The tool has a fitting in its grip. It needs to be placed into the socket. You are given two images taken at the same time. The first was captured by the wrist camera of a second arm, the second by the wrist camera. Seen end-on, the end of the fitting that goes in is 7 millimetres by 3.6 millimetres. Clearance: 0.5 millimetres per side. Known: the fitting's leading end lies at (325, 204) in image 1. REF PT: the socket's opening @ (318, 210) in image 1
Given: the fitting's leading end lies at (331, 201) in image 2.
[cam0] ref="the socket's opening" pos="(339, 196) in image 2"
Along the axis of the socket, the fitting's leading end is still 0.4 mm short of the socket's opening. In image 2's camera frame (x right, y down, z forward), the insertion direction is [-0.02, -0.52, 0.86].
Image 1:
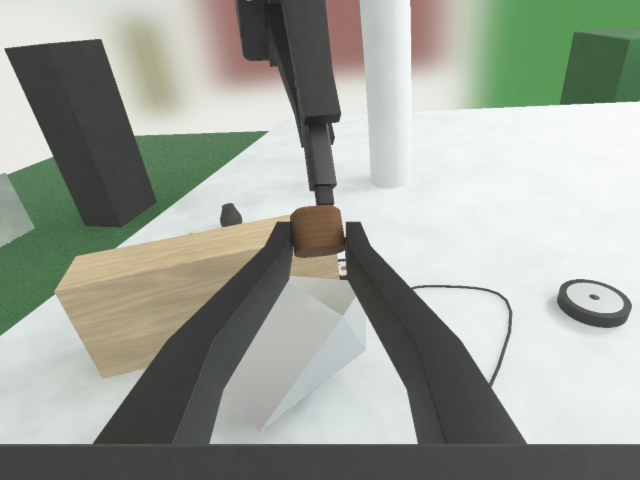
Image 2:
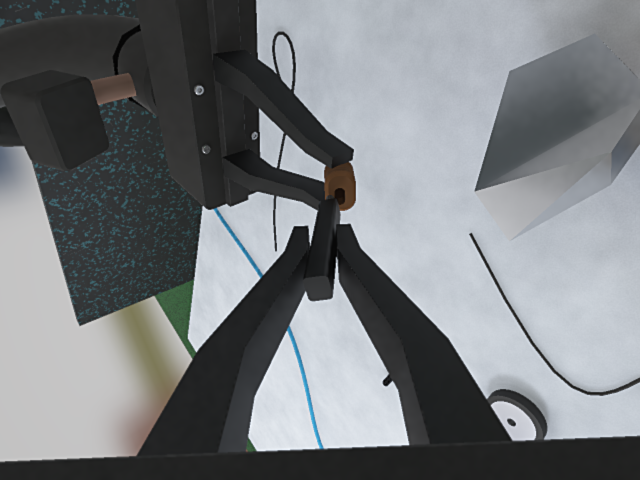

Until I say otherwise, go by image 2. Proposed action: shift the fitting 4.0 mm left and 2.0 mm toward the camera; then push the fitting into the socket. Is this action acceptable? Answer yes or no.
No. That move goes the wrong way. Tilt the fitting's rear end 5° right, pivoting on its tip. Turn it 10° clockwise, as seen from its rear end. Move the fitting 4.0 mm right and 2.0 mm toward the camera. Then slide it straight in.
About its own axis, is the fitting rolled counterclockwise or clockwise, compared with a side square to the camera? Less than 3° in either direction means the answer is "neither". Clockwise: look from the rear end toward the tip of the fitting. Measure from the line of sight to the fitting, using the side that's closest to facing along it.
counterclockwise
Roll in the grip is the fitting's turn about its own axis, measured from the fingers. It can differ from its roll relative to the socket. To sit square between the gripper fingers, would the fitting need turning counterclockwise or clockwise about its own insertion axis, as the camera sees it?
Clockwise
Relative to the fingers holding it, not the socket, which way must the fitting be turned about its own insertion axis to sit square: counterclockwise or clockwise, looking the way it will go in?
Clockwise
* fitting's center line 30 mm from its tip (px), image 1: (315, 130)
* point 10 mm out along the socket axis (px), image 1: (315, 186)
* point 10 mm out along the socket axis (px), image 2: (341, 207)
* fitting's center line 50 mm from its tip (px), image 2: (320, 271)
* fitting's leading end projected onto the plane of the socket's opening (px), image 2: (331, 201)
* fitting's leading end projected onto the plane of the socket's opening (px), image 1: (325, 205)
